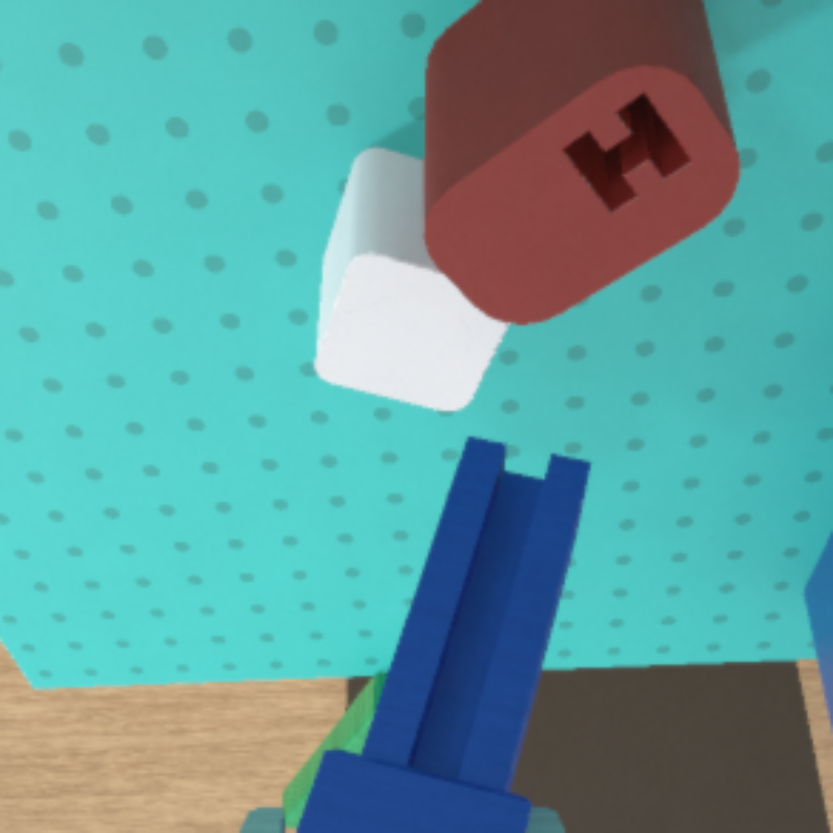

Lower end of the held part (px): [523, 489]
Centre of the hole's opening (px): [627, 156]
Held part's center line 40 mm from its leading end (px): [436, 782]
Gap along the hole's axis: 76.3 mm
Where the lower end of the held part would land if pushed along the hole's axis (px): [503, 115]
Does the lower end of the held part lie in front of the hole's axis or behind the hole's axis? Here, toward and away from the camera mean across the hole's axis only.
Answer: In front
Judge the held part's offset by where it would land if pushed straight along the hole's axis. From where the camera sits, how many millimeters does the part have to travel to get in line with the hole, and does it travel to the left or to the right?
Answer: 18.3 mm, to the right
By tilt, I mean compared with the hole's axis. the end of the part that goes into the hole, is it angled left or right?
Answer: right
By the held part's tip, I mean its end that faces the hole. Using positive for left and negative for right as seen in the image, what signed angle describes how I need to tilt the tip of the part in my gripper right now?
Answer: 15.3°
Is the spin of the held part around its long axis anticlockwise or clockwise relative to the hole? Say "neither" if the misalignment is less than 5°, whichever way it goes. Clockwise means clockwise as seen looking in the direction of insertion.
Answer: Clockwise
